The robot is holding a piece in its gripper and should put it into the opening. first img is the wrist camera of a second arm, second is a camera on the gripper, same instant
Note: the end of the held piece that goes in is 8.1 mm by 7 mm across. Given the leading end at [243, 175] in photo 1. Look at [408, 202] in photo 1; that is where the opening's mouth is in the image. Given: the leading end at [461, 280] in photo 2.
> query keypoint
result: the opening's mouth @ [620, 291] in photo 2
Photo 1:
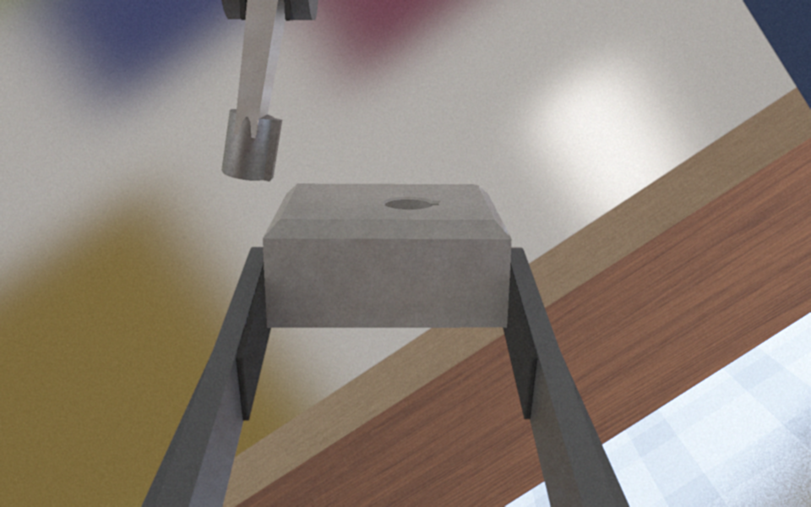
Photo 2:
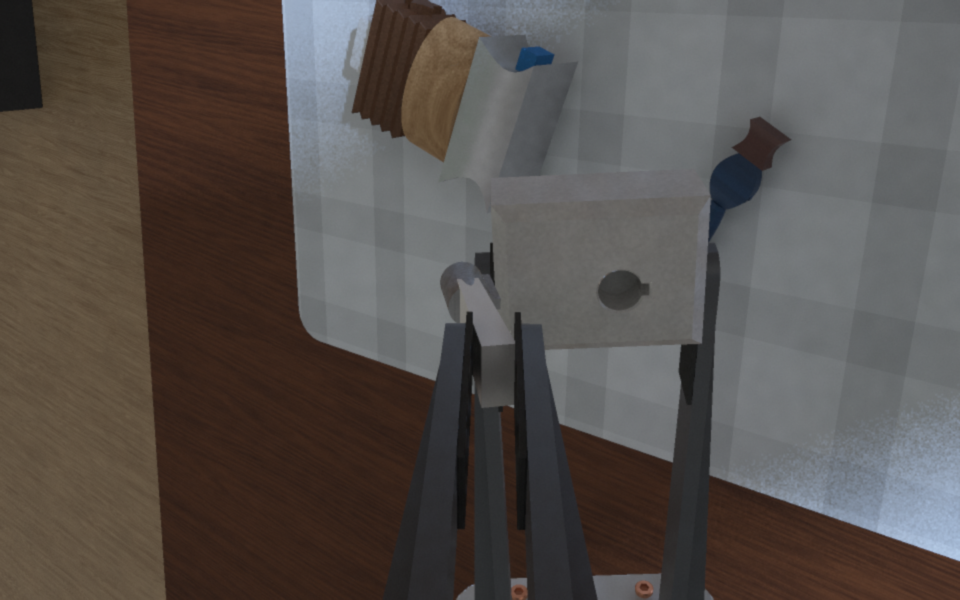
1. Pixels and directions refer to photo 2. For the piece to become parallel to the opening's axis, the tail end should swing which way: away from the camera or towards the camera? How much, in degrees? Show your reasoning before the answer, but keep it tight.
If it were straight, the piece would be seen about 25° from end-on
It's seen about 25° from end-on
Its tail end leans 25 - 25 = 0°
So: 0°

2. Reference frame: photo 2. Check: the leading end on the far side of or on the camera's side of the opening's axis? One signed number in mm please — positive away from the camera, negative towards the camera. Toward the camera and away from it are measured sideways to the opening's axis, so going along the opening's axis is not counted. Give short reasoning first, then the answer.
Photo 2: leading end at [461, 280], opening at [620, 291]
Photo 1: leading end at [243, 175], opening at [408, 202]
Let g be the gap along the axis, d the offset away from photo 2's camera, and s the offset to the right in photo 2
s ≈ -25.9 mm
In photo 2 it looks -8.4 mm out along the axis: 0.45 g + 0.88 d + 0.17 s = -8.4
In photo 1 it looks 4.2 mm out along the axis: 0.97 g - 0.25 d + 0.02 s = 4.2
Solving: g = 3.3 mm, d = -6.2 mm
So: -6.2

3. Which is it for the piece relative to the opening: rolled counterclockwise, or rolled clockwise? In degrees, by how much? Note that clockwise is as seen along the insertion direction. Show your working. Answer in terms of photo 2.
Across its leading end, its midline runs from [436, 282] to [485, 279]
Matched to the opening, that would run from [436, 283] to [485, 277]
So it's rolled about 3° clockwise
So: Clockwise, 3°

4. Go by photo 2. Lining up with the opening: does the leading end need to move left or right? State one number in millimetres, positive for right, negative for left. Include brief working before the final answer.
Leading end at [461, 280], opening at [620, 291]
Gap along the axis ≈ 3.3 mm
Pushed straight in, it lands at [461, 272]
Its miss has a component of 156.2 px left
Scale that way ≈ 6.03 px/mm
Offset = 156.2 / 6.03 = 25.9 mm
So: 25.9

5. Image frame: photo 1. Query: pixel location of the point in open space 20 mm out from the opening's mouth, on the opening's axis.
[409, 71]

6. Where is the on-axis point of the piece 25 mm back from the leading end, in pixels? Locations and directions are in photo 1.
[266, 14]

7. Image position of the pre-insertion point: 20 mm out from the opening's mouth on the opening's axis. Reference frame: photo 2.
[636, 350]

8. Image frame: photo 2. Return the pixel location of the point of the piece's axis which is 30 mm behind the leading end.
[496, 369]

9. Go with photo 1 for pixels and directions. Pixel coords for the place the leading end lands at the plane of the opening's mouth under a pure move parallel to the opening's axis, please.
[244, 194]
